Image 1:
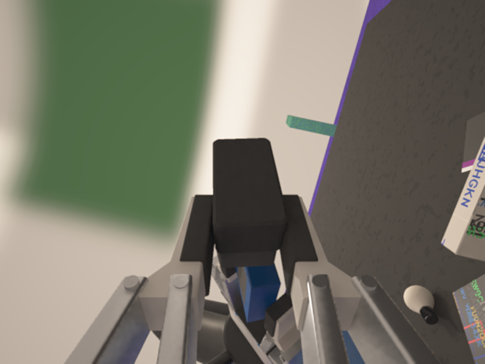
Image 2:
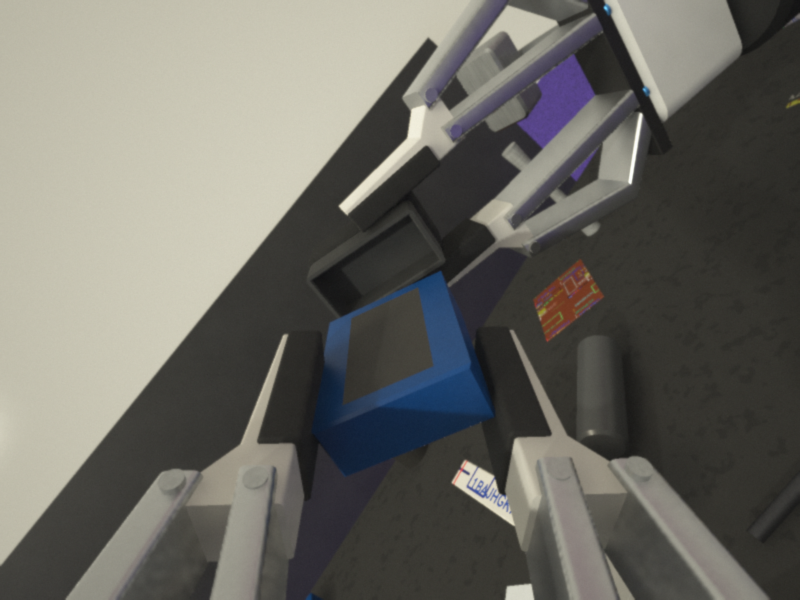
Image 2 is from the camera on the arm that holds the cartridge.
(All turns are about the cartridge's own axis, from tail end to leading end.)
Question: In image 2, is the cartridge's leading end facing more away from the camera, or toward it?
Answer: Away
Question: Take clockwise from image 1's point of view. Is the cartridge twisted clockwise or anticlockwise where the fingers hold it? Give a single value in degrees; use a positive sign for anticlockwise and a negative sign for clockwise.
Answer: -25.9
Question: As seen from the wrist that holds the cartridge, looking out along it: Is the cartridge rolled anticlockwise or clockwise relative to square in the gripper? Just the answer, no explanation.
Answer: Anticlockwise
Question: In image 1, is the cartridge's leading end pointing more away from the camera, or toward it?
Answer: Toward
